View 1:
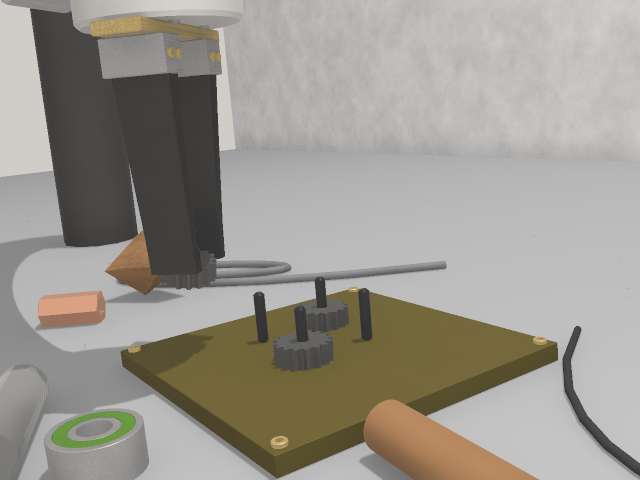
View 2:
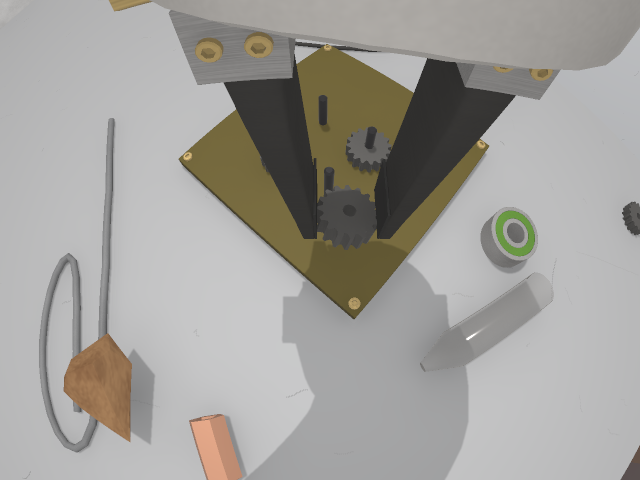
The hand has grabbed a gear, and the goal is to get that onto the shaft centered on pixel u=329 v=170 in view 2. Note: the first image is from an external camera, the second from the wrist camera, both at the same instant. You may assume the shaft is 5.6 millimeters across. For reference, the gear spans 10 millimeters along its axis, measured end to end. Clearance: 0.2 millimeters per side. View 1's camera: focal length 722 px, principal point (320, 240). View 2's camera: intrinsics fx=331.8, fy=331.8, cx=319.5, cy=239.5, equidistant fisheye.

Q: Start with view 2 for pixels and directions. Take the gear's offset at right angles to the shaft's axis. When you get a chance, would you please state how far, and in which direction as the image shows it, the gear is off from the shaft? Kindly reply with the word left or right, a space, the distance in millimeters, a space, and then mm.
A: right 9.1 mm

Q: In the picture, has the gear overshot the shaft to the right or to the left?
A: It has overshot to the right.

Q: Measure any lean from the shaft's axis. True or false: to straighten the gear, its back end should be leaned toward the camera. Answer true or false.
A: true

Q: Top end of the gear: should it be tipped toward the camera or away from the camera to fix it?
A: toward

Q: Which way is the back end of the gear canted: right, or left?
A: It's canted right.

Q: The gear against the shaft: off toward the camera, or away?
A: toward the camera
